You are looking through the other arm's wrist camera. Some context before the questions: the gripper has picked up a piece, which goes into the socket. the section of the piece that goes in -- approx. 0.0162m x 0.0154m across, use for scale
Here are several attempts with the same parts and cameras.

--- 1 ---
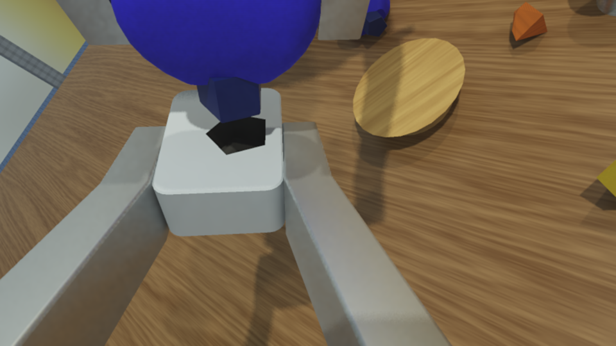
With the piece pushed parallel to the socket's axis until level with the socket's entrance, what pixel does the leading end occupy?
(238, 132)

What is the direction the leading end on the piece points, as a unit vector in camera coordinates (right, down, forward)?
[-0.02, 0.68, 0.73]

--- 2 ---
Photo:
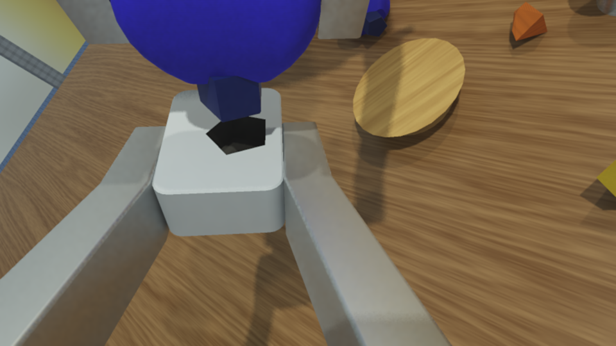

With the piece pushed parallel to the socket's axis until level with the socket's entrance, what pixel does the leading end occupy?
(238, 132)

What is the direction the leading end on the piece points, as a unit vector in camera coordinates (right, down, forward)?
[-0.01, 0.68, 0.73]

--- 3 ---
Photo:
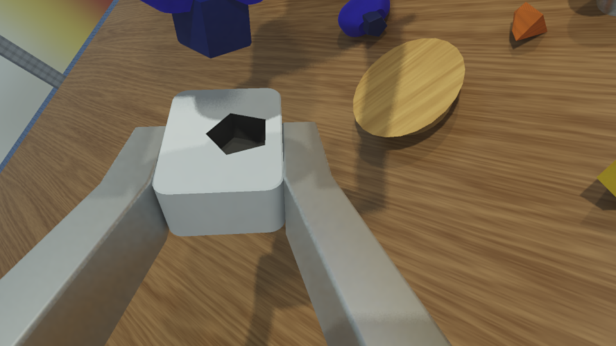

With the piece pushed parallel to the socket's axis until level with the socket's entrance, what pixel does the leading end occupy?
(232, 132)

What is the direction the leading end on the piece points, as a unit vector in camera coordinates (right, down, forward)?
[-0.02, 0.68, 0.73]
